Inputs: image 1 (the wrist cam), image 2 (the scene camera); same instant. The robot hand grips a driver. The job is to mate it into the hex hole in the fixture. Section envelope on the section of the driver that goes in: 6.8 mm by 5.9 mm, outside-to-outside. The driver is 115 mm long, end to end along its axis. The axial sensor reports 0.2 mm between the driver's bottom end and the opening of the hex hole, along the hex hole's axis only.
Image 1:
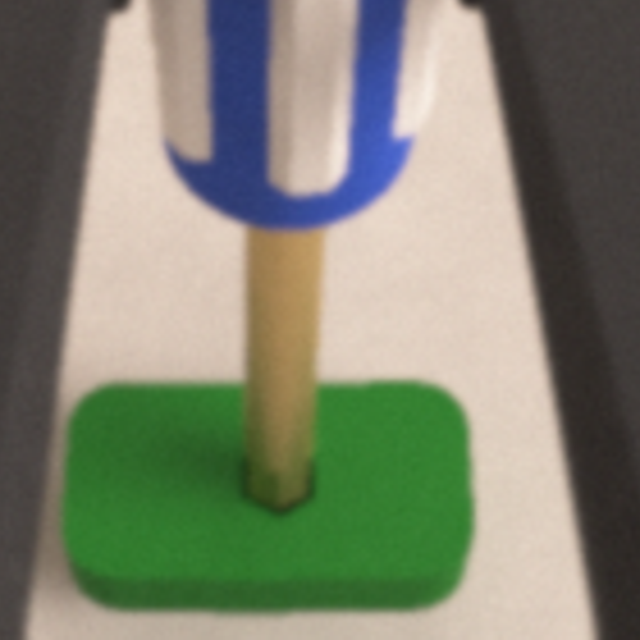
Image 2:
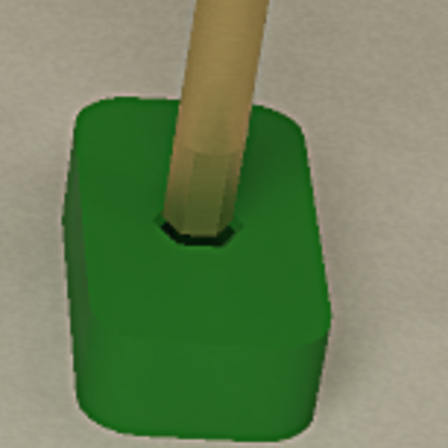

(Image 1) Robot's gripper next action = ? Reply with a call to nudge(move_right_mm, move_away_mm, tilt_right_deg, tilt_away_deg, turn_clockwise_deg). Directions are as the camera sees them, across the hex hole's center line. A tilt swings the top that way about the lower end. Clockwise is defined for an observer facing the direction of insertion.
nudge(0.0, 0.2, 0, 0, 0)
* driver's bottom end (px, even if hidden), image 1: (277, 481)
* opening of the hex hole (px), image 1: (277, 480)
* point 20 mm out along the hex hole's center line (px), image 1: (279, 401)
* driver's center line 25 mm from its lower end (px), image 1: (280, 380)
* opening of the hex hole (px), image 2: (198, 223)
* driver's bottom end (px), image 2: (196, 221)
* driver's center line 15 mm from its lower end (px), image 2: (217, 91)
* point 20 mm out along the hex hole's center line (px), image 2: (226, 47)
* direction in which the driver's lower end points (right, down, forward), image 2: [-0.04, 0.73, 0.68]
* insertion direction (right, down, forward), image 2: [-0.04, 0.73, 0.68]
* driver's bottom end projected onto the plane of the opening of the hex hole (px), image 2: (196, 223)
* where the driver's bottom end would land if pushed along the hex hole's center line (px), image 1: (277, 481)
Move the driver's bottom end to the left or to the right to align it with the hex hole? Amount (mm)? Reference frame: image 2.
0.2 mm right
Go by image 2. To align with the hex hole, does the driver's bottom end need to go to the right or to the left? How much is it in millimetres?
0.2 mm right
